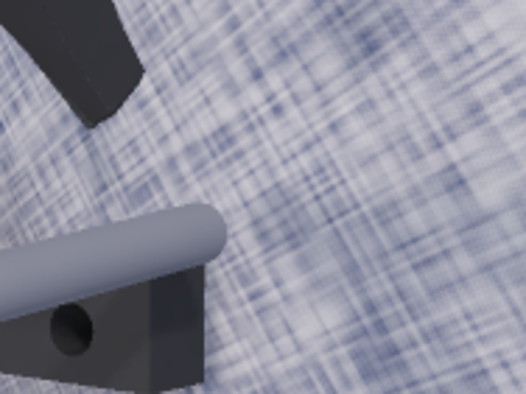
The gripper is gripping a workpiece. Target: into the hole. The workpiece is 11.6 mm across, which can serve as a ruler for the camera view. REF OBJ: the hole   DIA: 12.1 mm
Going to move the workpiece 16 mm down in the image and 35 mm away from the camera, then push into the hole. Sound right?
Not yet. Swing the workpiece's back end 6 degrees up in the image and 3 degrees towards the camera, pivoting on its tip. Then make that move, and guide it straight in.
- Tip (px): (198, 233)
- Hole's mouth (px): (70, 329)
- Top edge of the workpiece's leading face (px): (192, 202)
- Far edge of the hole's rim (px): (50, 331)
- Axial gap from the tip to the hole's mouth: 2 mm
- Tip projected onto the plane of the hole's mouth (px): (205, 232)
